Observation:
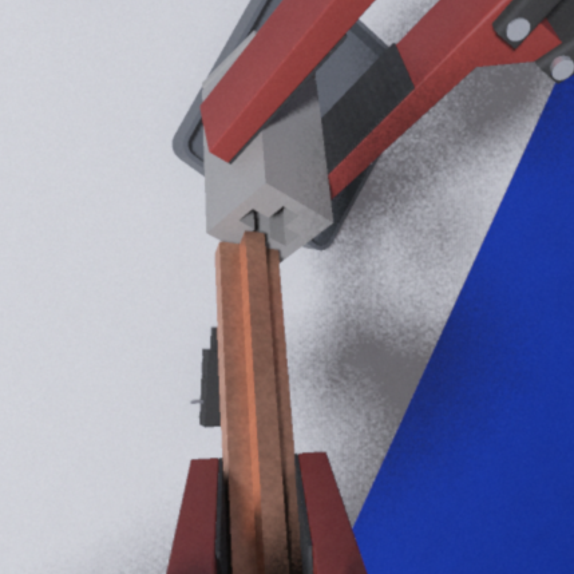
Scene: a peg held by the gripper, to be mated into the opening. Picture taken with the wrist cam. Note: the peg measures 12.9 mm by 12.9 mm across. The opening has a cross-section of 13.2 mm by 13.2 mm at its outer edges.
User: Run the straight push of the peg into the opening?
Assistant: Not yet. Twist the peg 25.3° clockwise, as seen from its rear end. Shift the peg 5.2 mm to the right and 5.3 mm toward the viewer. Then push it straight in.
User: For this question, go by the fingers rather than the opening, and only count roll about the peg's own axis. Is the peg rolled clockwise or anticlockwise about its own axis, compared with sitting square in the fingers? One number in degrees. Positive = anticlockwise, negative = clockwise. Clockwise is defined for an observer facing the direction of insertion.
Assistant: -17.2
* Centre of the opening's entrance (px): (269, 228)
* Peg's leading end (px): (246, 251)
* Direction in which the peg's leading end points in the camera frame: [-0.06, -0.85, 0.53]
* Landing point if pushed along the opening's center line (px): (246, 246)
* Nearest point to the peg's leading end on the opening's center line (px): (270, 233)
